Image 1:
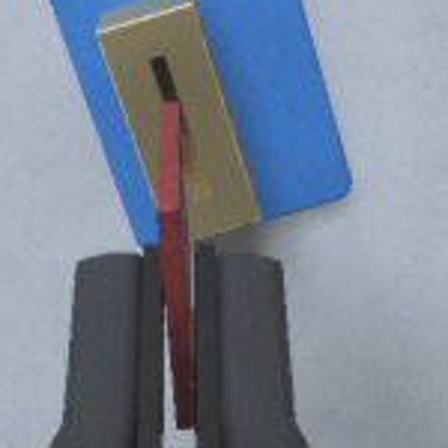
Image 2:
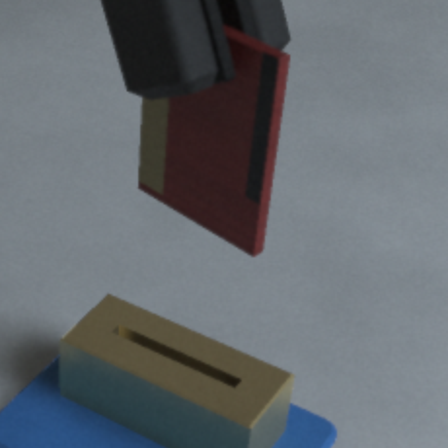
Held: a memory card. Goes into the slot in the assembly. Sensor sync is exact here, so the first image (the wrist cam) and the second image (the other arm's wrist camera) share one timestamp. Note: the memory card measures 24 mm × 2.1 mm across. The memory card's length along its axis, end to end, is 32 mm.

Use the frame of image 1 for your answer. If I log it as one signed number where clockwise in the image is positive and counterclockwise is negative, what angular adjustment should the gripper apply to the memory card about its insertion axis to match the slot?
-13°
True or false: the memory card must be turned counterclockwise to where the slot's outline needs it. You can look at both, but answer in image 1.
True
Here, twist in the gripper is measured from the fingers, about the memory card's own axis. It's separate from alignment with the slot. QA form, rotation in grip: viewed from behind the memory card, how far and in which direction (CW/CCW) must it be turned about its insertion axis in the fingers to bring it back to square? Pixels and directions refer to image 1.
4° CW
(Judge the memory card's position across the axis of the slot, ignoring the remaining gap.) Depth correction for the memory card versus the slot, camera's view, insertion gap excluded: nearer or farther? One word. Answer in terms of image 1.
farther
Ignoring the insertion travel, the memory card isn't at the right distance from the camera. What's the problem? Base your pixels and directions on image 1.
It's too close to the camera.
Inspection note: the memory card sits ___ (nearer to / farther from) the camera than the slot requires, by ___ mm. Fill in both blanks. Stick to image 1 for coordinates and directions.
Nearer to, 1.9 mm
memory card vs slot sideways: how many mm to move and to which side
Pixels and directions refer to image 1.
0.6 mm, right
